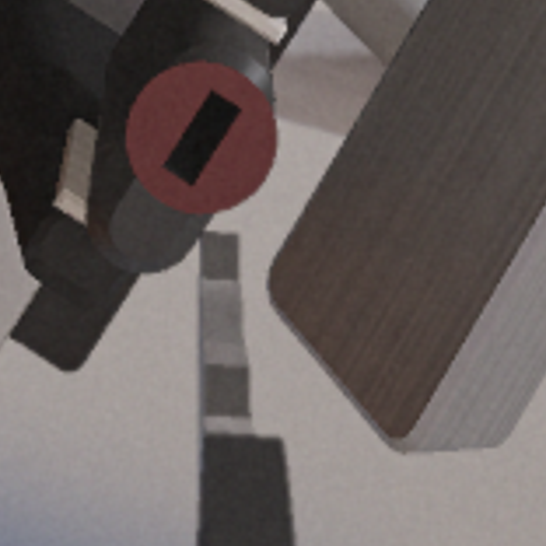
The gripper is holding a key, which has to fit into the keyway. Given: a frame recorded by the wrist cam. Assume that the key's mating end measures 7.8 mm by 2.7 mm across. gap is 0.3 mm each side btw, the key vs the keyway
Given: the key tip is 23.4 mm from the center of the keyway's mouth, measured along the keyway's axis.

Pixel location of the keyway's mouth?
(202,137)
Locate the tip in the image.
(217,254)
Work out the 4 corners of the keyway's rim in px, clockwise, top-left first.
(211,88), (242,108), (192,186), (161,166)
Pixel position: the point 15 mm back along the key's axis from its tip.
(222,378)
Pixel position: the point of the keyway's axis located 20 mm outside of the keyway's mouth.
(204,253)
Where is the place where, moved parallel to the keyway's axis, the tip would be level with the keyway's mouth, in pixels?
(212,119)
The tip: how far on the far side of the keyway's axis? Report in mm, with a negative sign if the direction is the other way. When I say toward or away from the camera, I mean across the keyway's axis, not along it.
-1.7
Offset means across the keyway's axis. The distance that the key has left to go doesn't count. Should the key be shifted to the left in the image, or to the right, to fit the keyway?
It should be shifted to the left.
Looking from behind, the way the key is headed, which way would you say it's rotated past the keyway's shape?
Counterclockwise.
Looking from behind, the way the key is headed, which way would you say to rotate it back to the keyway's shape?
Clockwise.
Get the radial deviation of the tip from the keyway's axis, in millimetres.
2.0
